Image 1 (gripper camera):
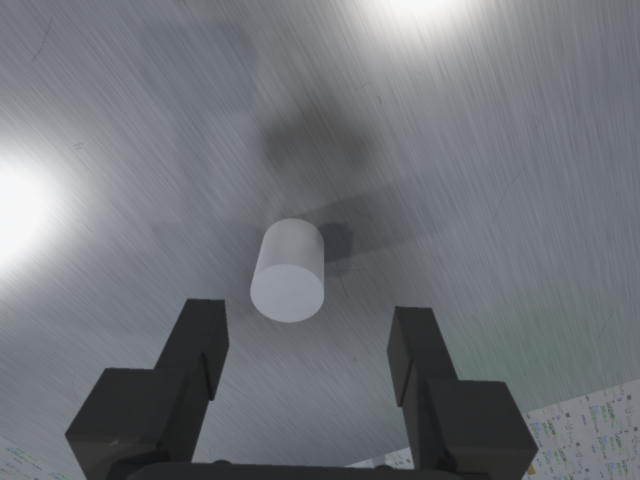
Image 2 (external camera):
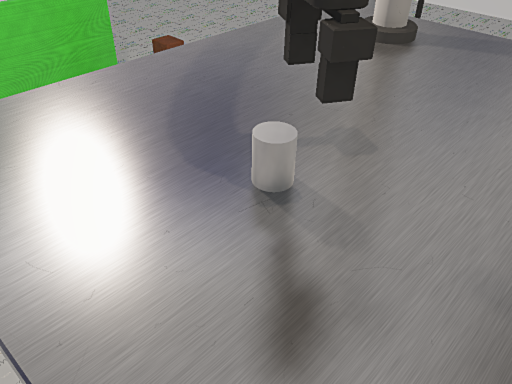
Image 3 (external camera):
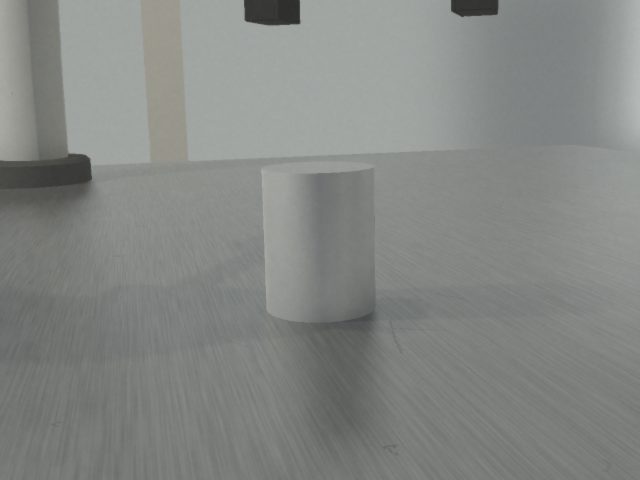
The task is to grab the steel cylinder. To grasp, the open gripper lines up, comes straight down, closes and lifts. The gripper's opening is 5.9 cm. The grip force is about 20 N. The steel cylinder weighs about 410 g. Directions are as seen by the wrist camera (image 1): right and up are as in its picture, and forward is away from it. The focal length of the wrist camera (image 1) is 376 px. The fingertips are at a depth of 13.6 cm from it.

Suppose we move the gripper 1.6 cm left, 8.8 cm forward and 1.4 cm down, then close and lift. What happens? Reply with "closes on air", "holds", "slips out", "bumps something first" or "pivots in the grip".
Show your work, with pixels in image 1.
Open fingertips: (237, 313) and (336, 317)
Their height above the table: 2.9 cm
Way in: clear.
Between the pads: nothing. They close 0.2 cm to the side of it.
Answer: closes on air

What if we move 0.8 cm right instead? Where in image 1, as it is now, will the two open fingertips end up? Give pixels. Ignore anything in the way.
(249, 323) and (412, 329)

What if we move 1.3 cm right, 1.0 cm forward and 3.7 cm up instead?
(266, 221) and (418, 228)

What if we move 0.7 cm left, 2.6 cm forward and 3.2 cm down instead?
(226, 384) and (363, 389)

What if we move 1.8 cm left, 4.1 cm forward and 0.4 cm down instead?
(211, 312) and (336, 317)
